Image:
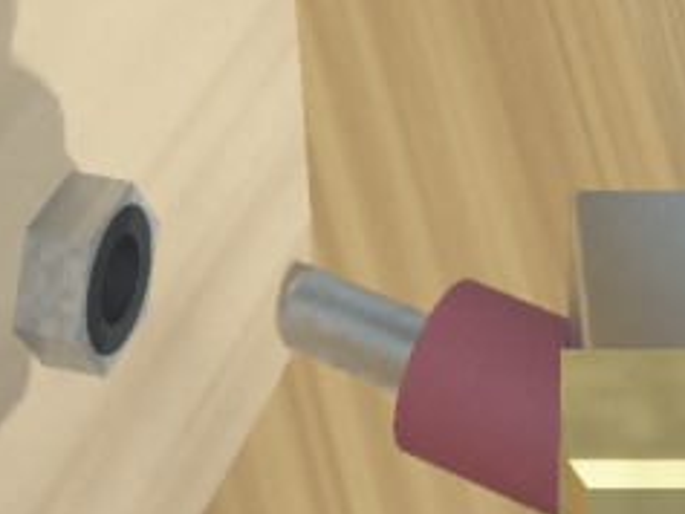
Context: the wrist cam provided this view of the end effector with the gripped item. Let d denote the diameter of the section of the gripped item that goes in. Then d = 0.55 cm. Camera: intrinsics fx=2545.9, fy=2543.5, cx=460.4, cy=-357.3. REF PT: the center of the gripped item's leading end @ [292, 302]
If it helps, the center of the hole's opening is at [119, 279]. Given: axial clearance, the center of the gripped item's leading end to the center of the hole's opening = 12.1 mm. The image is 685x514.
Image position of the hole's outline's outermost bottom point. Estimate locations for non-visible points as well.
[109, 325]

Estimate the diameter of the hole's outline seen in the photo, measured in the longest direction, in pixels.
93

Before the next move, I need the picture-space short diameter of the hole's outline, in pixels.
35

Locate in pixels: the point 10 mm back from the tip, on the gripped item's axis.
[424, 359]

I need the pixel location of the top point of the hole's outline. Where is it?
[129, 233]

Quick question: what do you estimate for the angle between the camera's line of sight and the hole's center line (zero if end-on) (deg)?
67

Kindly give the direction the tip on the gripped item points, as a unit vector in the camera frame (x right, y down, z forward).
[-0.88, -0.26, 0.40]

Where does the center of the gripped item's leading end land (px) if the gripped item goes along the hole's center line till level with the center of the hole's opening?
[126, 271]

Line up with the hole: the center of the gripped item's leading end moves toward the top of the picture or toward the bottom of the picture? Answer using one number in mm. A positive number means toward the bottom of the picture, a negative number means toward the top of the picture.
+0.6

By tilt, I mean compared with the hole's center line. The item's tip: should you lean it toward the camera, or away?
toward

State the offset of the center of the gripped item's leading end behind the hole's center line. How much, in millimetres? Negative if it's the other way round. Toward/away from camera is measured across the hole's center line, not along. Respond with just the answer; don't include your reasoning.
+0.8

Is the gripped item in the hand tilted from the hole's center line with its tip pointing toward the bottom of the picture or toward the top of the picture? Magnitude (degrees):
11° up
